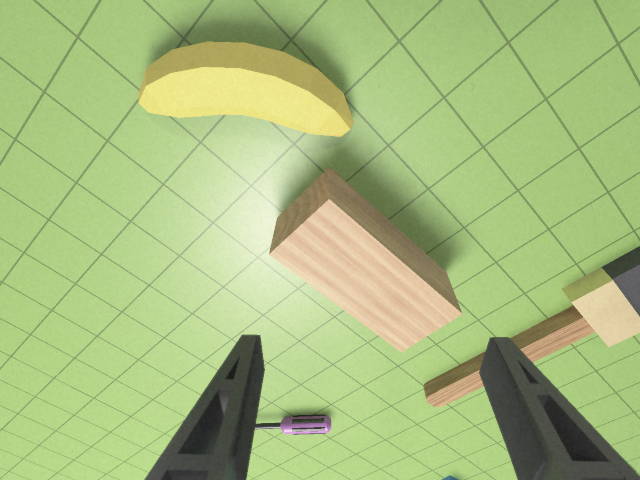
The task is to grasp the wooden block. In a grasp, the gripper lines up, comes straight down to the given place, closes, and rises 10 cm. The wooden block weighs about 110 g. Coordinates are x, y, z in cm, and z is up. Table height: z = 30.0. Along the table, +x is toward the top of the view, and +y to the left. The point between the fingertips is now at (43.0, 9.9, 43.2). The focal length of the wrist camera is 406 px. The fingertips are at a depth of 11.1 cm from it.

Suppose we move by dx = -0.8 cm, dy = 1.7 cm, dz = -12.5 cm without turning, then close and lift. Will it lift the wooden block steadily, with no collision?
No.

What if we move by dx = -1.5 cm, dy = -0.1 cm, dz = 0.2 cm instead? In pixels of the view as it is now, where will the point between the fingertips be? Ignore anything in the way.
(372, 393)

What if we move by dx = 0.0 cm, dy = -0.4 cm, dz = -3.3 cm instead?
(376, 277)

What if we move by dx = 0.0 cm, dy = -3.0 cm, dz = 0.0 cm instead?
(483, 355)

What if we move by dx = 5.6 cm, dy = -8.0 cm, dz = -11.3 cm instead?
(547, 59)
